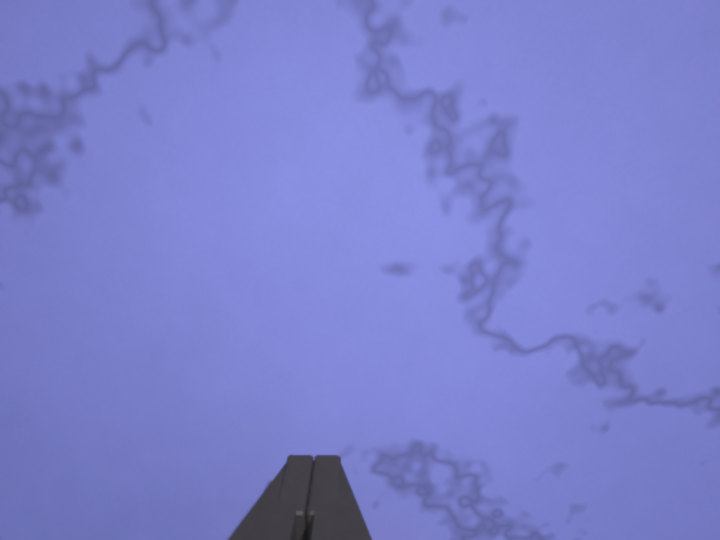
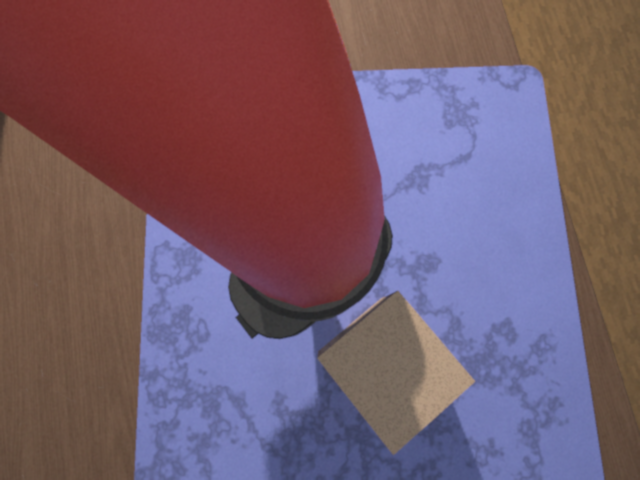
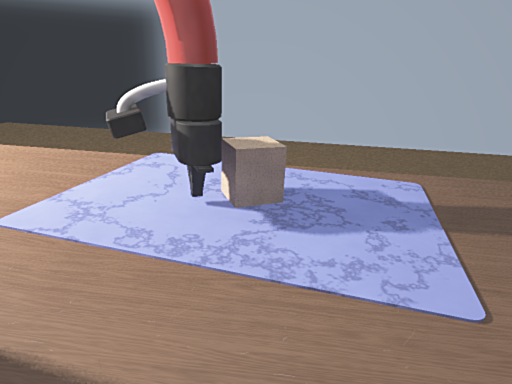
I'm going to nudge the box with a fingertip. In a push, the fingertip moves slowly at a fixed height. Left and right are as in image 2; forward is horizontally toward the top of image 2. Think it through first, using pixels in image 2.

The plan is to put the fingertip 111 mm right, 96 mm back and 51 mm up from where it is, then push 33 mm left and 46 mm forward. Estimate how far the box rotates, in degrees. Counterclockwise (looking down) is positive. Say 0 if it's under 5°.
Center of mass: [386, 364]
Path: [487, 422] to [432, 347]
Looking along the push, its line passes 29 mm right of the center of mass.
Pushing on the right turns it counterclockwise.
Answer: 25
